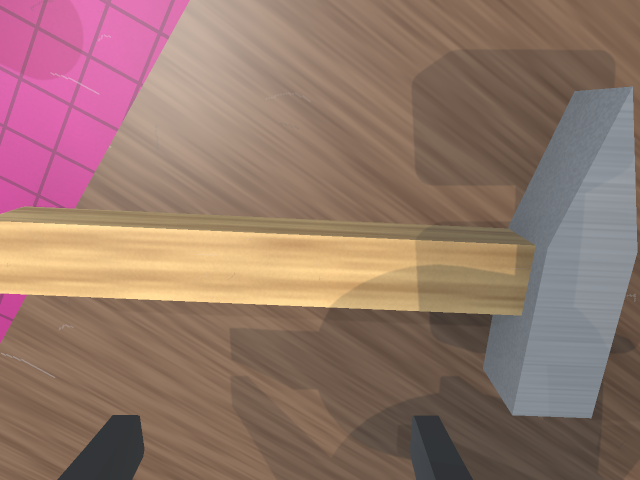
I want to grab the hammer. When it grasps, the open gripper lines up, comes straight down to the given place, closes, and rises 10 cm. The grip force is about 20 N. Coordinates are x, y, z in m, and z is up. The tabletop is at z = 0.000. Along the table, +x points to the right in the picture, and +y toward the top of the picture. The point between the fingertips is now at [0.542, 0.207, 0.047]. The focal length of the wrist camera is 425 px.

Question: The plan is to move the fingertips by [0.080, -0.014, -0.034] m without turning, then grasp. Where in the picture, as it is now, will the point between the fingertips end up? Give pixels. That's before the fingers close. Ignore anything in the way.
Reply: [535, 390]

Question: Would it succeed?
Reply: Yes.

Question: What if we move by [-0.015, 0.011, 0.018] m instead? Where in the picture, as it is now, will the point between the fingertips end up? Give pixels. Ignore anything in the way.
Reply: [183, 454]

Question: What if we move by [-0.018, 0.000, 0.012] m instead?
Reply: [187, 472]
